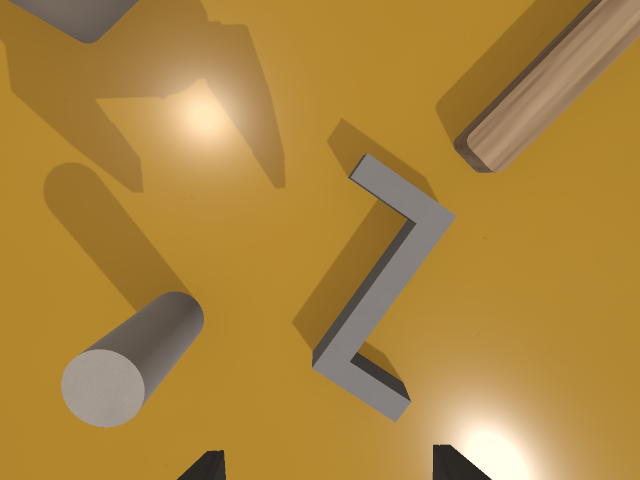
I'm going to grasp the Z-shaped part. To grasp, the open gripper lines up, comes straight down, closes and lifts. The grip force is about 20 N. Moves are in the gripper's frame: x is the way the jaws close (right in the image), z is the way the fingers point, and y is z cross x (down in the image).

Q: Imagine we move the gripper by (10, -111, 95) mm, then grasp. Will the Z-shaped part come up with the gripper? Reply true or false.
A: false

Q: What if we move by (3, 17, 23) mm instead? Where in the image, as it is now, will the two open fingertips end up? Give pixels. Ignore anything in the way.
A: (251, 469) and (424, 464)

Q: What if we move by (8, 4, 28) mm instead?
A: (263, 430) and (433, 425)
